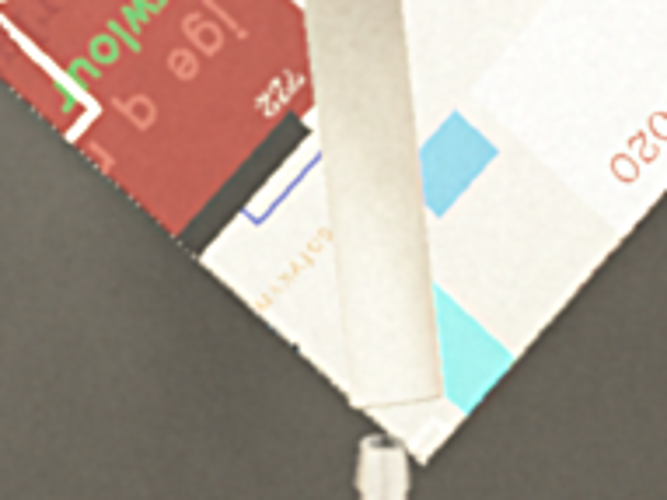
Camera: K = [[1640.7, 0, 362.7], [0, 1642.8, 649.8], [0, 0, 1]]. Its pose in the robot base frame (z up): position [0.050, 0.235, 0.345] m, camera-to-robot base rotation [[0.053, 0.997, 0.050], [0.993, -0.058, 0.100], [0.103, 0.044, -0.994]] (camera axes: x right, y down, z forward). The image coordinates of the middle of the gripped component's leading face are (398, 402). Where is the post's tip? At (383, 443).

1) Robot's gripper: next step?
Tilt the gripped component's back end 7 degrees right and 16 degrees closer to the camera, pivoting on its leading end. Shift the gripped component 1.1 mm left and 3.7 mm closer to the camera. Then slide it straight on.
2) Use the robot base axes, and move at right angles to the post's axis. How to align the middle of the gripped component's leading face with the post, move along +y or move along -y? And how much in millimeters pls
-y, 1.5 mm
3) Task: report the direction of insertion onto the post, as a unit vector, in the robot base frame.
[0.90, 0.00, -0.43]
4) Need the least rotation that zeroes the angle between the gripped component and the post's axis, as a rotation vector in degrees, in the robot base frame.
[-2, 16, -4]
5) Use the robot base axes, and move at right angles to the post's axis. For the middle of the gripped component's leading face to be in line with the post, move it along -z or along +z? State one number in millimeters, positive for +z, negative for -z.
+3.2
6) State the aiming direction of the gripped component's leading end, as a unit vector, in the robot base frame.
[0.98, 0.08, -0.15]
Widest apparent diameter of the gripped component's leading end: 93 px
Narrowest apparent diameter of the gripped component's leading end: 6 px
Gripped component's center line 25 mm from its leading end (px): (358, 48)
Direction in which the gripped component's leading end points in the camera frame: [0.12, 0.97, 0.21]
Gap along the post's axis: 1.8 mm
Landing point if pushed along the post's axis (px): (398, 425)
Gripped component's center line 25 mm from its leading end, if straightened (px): (400, 46)
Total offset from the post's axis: 3.9 mm
